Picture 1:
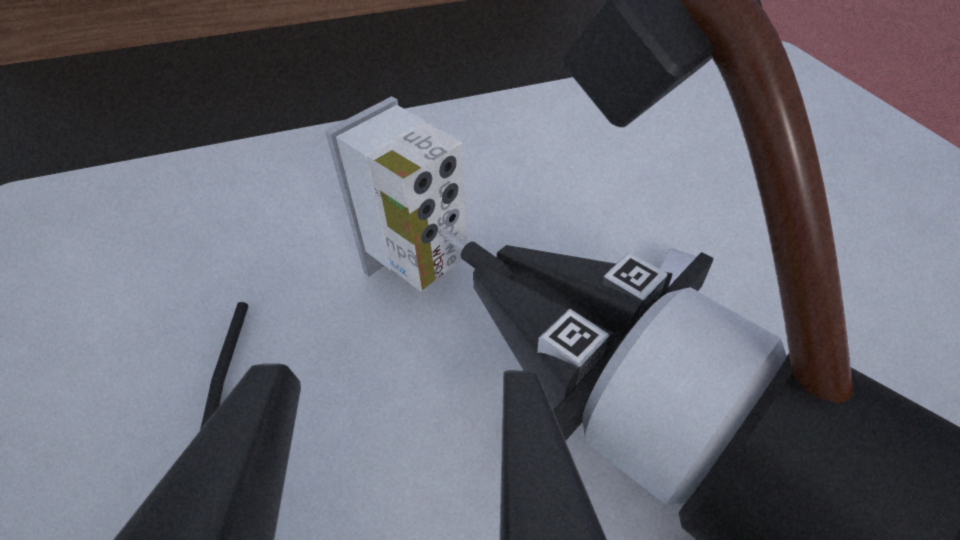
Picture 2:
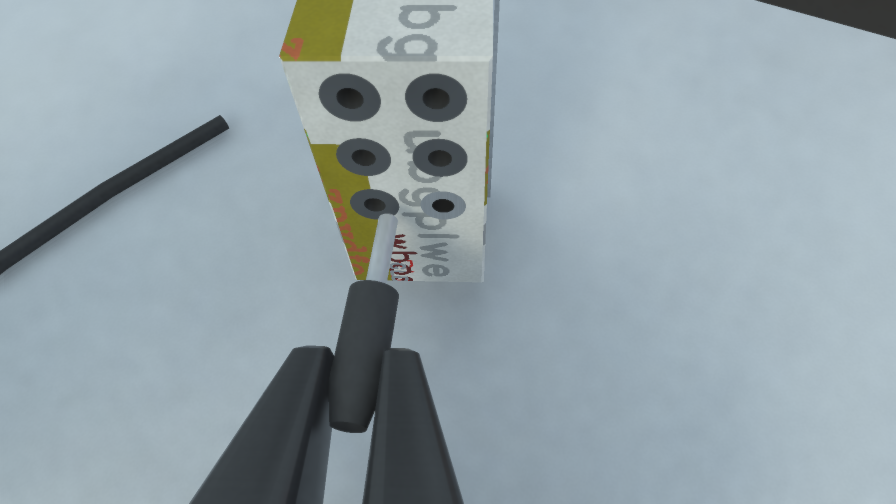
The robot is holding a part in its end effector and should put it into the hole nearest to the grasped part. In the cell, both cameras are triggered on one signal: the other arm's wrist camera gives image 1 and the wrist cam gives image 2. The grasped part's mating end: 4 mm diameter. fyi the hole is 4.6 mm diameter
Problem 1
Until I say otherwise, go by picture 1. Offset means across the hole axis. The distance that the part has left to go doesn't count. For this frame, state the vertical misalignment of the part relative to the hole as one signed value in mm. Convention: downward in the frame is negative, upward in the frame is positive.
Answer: +4 mm

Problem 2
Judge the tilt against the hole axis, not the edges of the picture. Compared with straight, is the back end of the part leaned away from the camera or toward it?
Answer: Toward the camera

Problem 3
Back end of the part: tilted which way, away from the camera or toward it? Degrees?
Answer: Toward the camera, 2°

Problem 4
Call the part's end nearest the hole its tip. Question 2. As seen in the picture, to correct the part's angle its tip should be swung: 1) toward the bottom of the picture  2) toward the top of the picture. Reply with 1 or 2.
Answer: 1

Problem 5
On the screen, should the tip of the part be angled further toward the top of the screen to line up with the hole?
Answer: No
